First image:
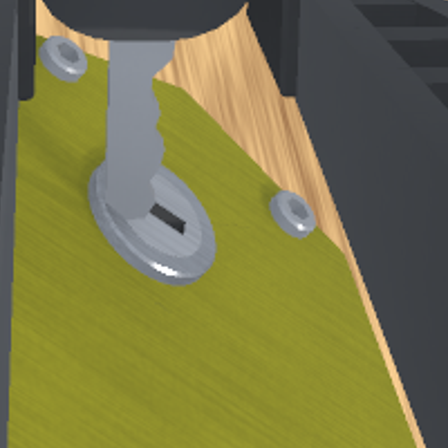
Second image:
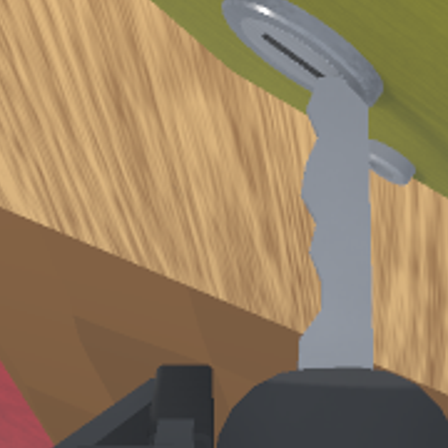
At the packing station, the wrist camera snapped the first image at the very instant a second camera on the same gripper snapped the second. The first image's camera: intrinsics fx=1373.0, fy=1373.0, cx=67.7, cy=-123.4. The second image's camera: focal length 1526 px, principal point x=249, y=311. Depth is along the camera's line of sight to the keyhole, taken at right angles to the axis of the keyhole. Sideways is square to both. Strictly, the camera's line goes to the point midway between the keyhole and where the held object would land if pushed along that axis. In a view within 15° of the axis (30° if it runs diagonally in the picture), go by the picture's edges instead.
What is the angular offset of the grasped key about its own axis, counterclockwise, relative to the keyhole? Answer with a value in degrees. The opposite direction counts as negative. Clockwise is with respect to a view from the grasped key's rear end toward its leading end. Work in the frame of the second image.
13.2
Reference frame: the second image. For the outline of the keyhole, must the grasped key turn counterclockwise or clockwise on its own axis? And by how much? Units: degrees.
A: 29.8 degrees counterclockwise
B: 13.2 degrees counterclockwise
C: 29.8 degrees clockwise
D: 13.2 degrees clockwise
D
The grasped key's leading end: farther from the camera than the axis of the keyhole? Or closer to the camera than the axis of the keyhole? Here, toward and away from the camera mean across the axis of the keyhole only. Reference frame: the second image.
Closer
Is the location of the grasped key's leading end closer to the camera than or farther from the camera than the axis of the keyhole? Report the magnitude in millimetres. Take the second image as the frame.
Closer, 3.5 mm
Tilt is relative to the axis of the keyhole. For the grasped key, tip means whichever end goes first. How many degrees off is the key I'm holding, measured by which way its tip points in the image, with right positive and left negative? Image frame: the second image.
-33.4°
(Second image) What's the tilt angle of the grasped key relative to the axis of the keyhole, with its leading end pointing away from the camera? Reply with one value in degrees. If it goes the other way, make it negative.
4.9
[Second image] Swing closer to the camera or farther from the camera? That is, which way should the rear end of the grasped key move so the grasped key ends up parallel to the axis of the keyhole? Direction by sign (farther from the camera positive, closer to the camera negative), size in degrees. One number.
4.9
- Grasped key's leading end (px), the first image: x=135, y=212
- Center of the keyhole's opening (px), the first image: x=158, y=211
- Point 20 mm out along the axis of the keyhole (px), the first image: x=256, y=113
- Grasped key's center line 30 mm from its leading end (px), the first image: x=143, y=27
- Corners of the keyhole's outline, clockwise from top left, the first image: x=133, y=187, x=185, y=222, x=183, y=235, x=131, y=200
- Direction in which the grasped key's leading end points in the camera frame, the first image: [0.00, 0.83, 0.56]
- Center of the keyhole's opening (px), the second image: x=295, y=58
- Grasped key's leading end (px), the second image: x=329, y=79
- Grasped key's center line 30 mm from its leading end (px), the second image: x=334, y=376
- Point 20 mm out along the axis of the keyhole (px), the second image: x=188, y=218
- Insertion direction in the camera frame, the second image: [0.55, -0.83, 0.10]
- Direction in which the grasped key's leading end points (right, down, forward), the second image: [-0.01, -0.99, 0.12]
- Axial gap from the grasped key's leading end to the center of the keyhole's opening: 0.8 mm
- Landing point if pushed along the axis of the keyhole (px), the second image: x=333, y=73
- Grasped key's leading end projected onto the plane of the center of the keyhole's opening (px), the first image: x=131, y=216
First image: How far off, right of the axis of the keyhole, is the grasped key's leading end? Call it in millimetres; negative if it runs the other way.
-1.9
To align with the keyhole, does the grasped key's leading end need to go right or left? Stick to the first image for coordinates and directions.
Right
